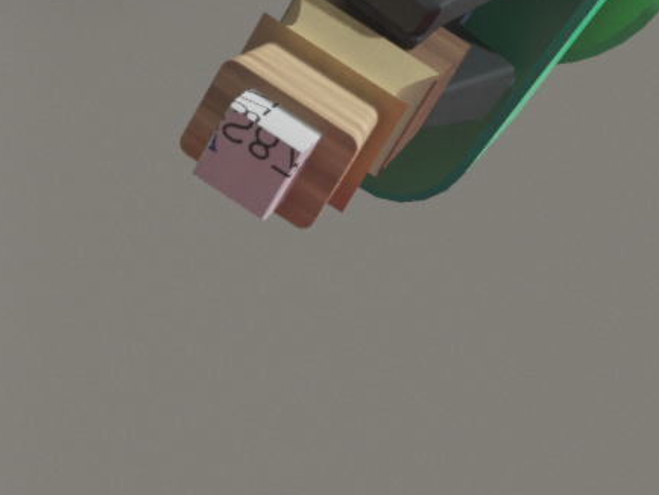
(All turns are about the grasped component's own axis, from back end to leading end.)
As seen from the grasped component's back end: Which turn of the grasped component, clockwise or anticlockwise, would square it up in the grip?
Anticlockwise

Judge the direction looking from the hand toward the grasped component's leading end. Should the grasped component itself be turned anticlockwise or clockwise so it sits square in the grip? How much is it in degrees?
Anticlockwise, 5°

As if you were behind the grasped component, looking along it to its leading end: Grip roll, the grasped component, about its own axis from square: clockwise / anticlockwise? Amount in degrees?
Clockwise, 5°
